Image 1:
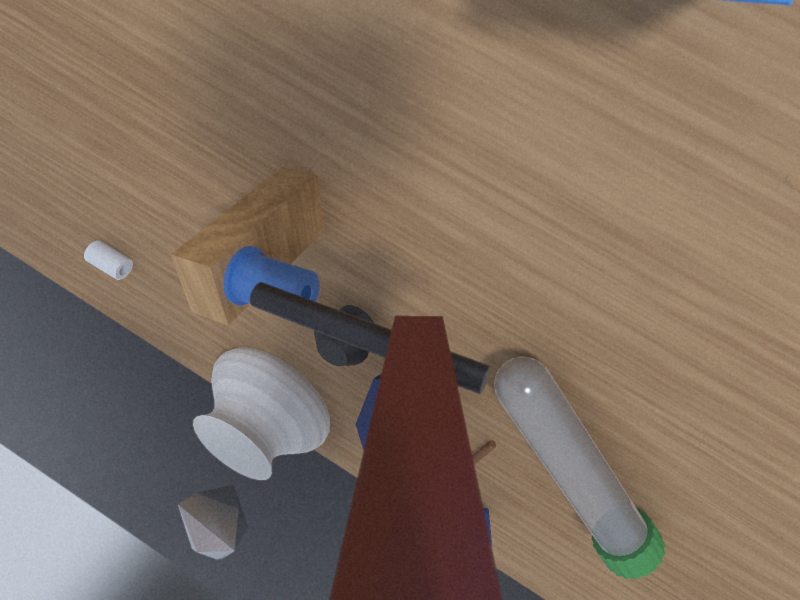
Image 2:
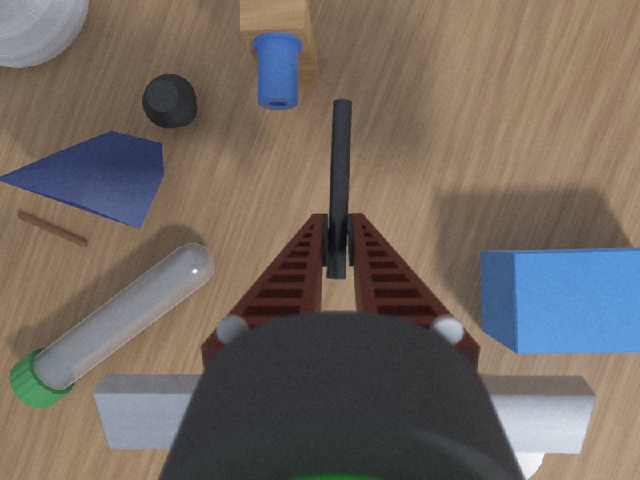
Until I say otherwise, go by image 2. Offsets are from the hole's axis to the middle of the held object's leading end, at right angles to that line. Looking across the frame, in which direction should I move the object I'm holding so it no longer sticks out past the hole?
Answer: To the left.
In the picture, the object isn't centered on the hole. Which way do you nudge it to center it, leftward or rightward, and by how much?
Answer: Leftward, 25 mm
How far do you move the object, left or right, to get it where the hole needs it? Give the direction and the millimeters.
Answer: 25 mm left
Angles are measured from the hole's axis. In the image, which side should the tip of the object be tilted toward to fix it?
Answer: Left
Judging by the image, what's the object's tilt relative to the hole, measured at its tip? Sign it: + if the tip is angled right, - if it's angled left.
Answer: 3°
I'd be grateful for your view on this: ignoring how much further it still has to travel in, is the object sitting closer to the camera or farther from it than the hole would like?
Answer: closer
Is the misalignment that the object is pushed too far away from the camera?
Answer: No
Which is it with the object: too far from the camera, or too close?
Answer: Too close to the camera, 32 mm.
